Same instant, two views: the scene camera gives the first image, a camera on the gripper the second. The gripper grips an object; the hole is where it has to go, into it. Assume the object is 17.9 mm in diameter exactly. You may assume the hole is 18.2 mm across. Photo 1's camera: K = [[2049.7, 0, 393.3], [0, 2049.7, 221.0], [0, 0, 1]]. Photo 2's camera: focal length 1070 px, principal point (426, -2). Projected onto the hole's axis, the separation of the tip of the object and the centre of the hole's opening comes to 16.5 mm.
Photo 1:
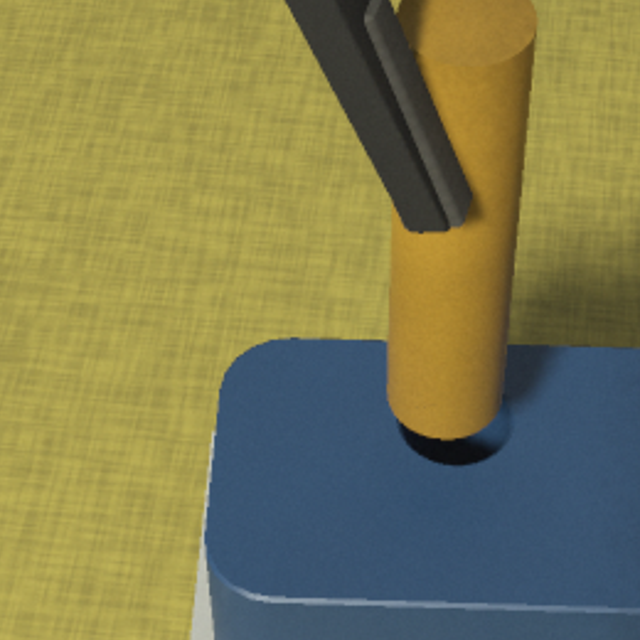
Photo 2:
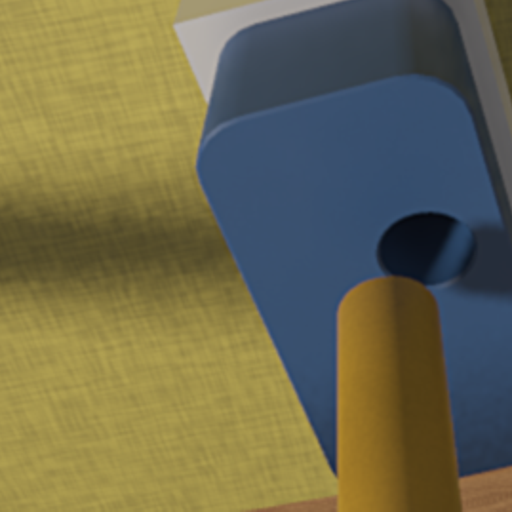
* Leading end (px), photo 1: (444, 392)
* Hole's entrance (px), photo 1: (455, 416)
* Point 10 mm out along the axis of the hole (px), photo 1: (458, 379)
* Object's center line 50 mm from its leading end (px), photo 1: (458, 168)
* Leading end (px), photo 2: (388, 315)
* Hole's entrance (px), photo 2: (427, 251)
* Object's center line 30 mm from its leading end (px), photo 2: (396, 458)
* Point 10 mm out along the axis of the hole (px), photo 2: (430, 288)
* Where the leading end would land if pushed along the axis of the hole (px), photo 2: (386, 252)
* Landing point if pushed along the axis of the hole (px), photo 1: (441, 454)
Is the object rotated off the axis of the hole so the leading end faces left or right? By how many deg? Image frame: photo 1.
0 degrees
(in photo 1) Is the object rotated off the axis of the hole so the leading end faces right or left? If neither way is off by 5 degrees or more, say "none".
none
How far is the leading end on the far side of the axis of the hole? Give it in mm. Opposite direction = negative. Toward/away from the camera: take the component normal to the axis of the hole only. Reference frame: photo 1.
-7.5
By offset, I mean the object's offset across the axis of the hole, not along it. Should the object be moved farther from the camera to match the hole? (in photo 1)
Yes
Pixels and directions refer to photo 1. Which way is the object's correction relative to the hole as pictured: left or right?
Right
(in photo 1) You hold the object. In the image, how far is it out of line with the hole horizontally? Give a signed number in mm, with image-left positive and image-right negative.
+2.0 mm
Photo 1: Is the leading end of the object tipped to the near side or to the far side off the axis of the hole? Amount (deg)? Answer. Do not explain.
Near side, 1 degree
